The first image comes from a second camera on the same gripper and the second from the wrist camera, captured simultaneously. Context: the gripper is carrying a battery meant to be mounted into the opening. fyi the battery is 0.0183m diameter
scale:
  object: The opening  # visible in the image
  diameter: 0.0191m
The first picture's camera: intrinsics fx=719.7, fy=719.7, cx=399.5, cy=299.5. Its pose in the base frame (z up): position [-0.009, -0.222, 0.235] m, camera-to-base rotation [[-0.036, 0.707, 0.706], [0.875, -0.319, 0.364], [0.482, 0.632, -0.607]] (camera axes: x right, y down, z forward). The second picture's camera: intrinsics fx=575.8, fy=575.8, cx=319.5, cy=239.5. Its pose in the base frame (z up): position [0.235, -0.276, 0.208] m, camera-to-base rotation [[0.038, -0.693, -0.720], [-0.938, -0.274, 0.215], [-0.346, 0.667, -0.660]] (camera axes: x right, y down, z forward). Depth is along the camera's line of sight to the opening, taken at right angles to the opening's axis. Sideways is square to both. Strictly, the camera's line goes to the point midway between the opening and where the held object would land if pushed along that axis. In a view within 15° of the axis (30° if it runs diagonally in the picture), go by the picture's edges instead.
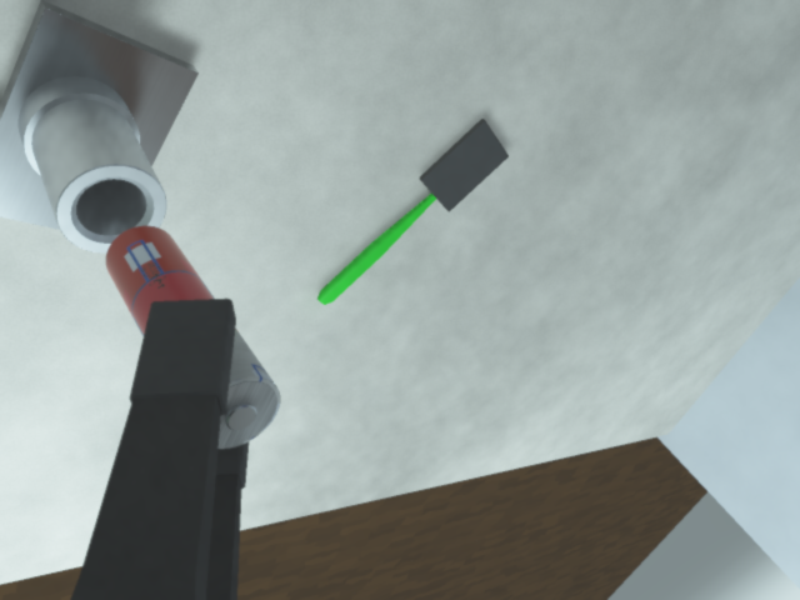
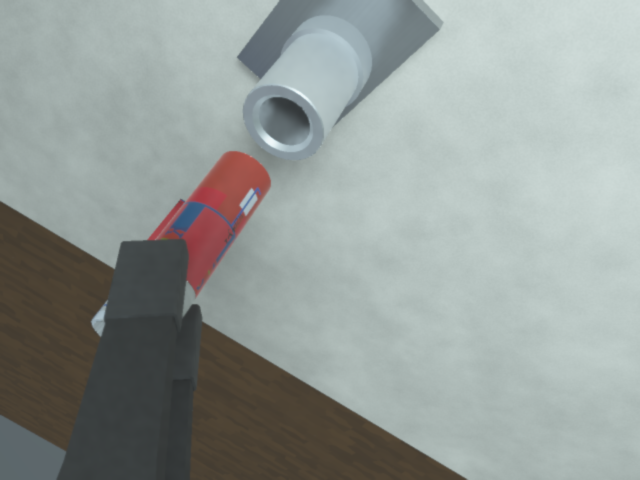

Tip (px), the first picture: [141, 256]
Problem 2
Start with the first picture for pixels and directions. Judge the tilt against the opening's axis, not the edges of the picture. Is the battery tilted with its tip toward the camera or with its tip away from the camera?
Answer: It's tilted 6° with its tip away from the camera.
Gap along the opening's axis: 25.5 mm
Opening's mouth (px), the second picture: [282, 124]
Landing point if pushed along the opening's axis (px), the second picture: [277, 129]
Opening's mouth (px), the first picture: [113, 211]
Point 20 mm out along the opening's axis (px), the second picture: [257, 158]
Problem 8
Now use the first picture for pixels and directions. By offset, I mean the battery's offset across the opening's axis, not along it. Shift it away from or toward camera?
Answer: Away
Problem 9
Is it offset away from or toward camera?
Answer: Toward
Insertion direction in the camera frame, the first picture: [-0.48, -0.63, 0.61]
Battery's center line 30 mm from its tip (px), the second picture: [195, 241]
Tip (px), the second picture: [245, 172]
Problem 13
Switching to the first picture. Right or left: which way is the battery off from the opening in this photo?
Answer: It's off to the right.
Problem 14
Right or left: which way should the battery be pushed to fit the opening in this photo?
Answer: It should be pushed to the left.
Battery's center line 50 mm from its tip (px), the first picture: [212, 370]
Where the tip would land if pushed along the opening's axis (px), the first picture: [117, 202]
